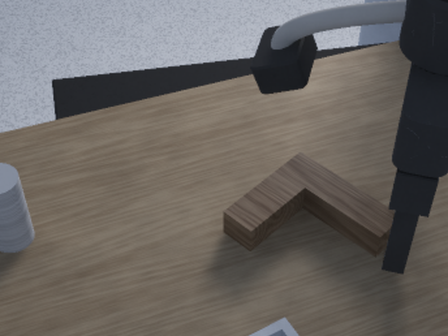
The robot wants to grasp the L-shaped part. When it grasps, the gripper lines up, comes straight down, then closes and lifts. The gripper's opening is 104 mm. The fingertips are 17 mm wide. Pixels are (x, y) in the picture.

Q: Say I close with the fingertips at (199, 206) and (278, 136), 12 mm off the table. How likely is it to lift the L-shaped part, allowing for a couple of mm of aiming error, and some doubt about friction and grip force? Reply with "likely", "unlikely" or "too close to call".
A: unlikely
